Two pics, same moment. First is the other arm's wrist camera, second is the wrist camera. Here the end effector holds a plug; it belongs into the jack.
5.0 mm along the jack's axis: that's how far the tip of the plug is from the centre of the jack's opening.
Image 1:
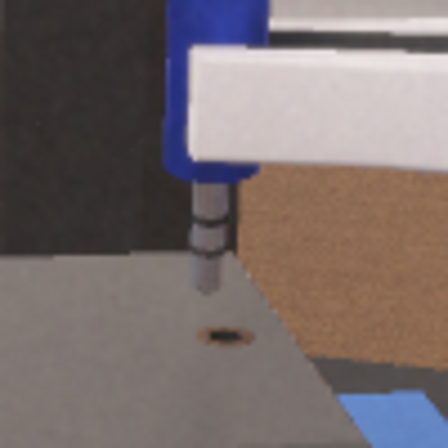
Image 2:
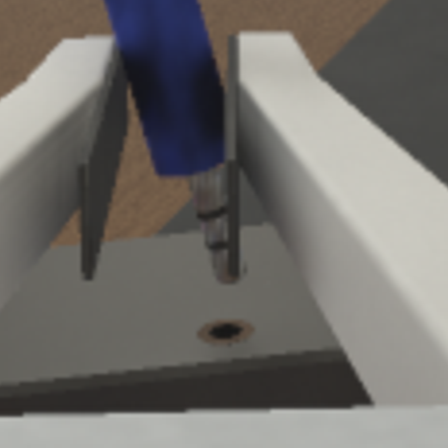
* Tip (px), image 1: (206, 287)
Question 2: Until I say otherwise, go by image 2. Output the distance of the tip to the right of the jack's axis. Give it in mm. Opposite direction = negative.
1
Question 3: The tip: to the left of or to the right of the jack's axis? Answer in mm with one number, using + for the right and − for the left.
1
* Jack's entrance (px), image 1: (225, 336)
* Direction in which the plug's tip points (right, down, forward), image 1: [-0.08, 0.83, 0.55]
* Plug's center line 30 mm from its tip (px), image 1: (219, 12)
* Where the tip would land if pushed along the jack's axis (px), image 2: (236, 322)
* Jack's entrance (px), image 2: (225, 331)
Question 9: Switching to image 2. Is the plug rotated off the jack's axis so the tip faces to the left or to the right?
Right
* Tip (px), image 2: (233, 279)
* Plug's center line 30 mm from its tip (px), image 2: (156, 18)
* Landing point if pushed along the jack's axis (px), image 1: (204, 333)
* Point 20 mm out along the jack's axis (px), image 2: (209, 154)
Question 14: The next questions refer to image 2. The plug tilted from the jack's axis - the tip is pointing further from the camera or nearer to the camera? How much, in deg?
Nearer, 1.6°
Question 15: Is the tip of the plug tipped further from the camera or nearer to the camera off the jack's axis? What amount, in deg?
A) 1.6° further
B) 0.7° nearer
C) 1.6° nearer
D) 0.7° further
C
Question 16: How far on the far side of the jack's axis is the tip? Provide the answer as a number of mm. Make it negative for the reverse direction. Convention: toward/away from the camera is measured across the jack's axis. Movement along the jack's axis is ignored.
2
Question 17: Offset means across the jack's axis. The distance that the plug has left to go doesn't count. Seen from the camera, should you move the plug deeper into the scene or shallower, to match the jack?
Shallower
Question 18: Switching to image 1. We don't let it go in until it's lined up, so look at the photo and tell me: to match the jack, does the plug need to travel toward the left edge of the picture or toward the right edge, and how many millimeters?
Toward the right edge, 2 mm
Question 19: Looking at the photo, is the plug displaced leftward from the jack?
Yes
